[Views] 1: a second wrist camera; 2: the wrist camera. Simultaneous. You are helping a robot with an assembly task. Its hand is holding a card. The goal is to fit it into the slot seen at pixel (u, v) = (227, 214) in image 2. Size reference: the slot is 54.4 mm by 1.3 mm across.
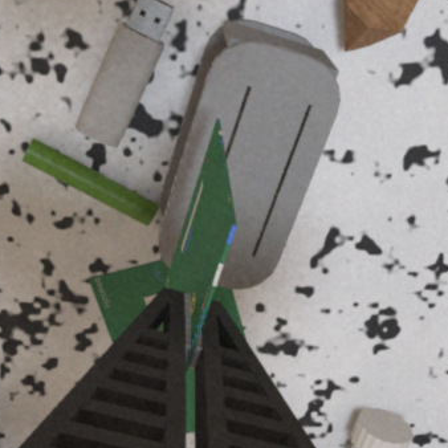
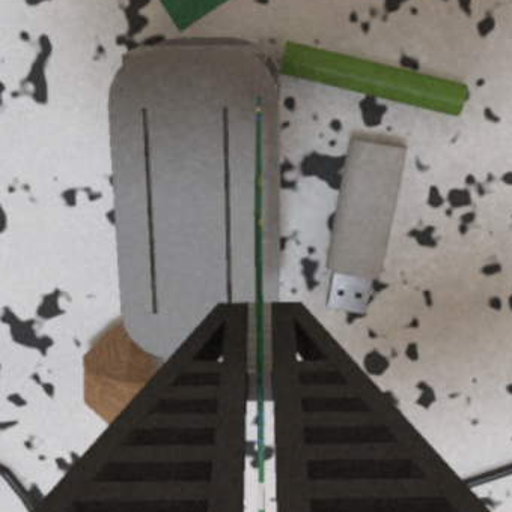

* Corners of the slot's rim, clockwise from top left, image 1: (246, 89), (250, 90), (200, 239), (196, 238)
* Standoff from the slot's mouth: 23 mm
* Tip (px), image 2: (260, 213)
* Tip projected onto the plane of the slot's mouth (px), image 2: (262, 191)

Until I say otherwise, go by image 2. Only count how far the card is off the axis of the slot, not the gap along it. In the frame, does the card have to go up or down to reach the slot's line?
It has to go down in the frame.
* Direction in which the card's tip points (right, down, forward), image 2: [0.00, -0.38, 0.93]
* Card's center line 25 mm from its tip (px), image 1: (191, 236)
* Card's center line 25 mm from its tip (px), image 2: (260, 250)

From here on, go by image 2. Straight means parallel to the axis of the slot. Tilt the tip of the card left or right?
Right

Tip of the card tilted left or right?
Left
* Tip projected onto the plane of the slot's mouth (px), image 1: (189, 177)

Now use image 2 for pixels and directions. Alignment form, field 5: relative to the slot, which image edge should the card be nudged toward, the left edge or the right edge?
Left edge

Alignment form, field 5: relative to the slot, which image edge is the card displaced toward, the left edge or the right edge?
Right edge
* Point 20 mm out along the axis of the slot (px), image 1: (225, 190)
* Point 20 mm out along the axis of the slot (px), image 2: (222, 236)
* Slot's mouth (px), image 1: (222, 167)

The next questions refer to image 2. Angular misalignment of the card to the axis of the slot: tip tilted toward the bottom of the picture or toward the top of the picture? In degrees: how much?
3° up
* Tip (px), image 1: (190, 205)

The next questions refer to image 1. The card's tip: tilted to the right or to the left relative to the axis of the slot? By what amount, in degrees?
0°
